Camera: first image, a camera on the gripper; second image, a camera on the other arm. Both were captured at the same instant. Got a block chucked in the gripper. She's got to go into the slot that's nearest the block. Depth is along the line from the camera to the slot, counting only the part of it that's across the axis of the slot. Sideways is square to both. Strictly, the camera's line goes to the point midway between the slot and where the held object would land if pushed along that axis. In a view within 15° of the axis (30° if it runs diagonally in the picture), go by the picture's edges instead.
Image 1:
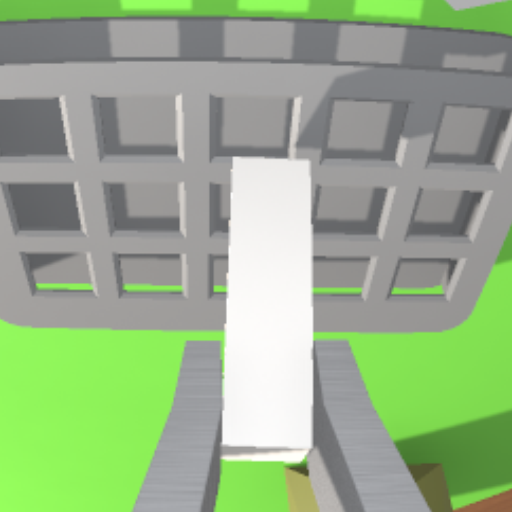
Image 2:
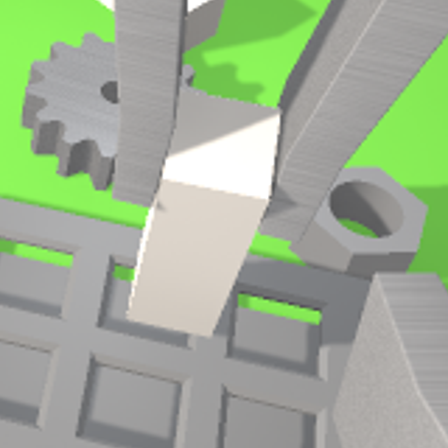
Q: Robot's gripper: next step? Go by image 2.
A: Swing the block's tail end 16 degrees away from the camera, pivoting on its tip. Move the block 3.7 mm left and 4.4 mm away from the camera. Then push it straight in.
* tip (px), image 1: x=268, y=178
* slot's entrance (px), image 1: x=253, y=130
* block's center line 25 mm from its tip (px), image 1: x=267, y=283
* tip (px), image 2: x=174, y=290
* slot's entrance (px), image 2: x=151, y=300
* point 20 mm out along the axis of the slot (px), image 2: x=170, y=237
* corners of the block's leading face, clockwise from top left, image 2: x=140, y=244, x=222, y=261, x=210, y=337, x=126, y=319
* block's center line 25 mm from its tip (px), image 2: x=192, y=237
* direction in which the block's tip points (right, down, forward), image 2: [0.03, 0.48, 0.88]
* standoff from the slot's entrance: 10.5 mm
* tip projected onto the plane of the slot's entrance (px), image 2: x=164, y=322
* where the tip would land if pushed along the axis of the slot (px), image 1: x=266, y=147
